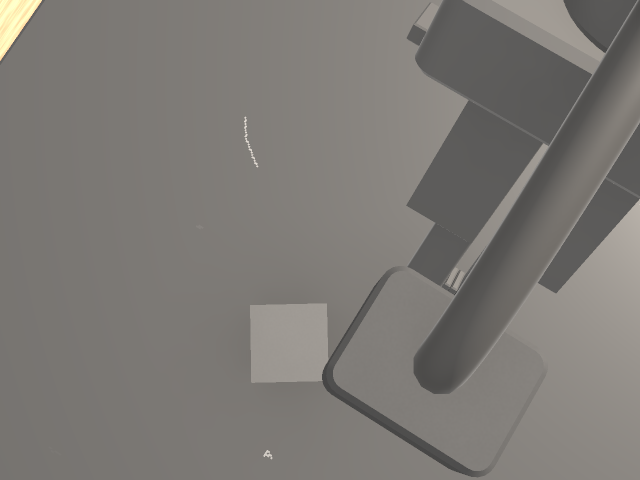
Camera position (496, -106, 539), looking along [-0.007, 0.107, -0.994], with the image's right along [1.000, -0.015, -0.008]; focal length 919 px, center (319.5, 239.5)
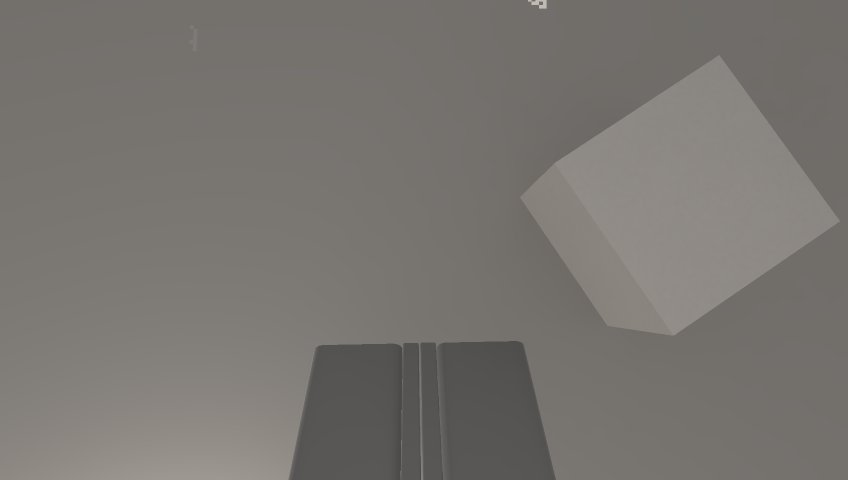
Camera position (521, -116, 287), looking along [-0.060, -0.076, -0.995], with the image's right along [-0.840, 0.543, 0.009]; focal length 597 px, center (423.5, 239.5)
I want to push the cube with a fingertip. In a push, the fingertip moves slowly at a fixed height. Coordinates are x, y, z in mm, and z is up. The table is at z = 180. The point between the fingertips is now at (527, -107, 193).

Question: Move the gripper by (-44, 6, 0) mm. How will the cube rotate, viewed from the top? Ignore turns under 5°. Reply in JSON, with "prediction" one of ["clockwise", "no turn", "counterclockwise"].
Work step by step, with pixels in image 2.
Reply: The push goes from (419, 364) to (674, 243).
In image 2, it goes mostly right.
The center of mass is at (656, 207).
The push's line passes below the center of mass.
Pushing right, below the center of mass, turns it counterclockwise.
Answer: {"prediction": "counterclockwise"}
